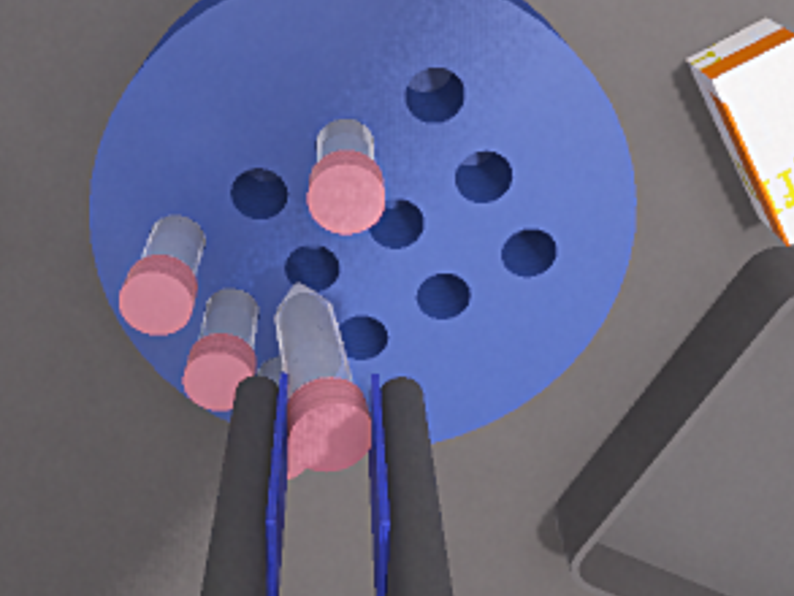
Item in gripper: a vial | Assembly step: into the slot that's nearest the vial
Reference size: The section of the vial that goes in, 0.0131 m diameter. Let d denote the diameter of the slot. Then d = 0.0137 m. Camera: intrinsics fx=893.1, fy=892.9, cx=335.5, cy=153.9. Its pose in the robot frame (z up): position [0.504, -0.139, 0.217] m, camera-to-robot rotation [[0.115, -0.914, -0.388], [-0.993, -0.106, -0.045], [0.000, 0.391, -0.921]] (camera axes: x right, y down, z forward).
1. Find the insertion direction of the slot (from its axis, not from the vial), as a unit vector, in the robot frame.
[0.00, 0.00, -1.00]
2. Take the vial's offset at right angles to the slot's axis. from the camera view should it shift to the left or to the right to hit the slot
to the right
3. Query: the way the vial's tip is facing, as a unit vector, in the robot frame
[-0.01, 0.16, -0.99]
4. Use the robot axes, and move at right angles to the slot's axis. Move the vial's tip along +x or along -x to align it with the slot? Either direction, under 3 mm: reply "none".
none
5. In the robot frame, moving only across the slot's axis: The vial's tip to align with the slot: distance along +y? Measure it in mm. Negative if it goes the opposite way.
-3.2
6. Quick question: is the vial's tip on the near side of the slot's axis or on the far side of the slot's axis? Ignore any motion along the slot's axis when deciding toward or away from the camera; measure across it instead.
Near side
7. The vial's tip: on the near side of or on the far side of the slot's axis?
Near side
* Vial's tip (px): (298, 289)
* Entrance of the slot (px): (312, 268)
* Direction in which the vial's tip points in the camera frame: [-0.16, -0.40, 0.90]
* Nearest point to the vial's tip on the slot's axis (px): (311, 295)
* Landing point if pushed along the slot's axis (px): (300, 263)
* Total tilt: 9°
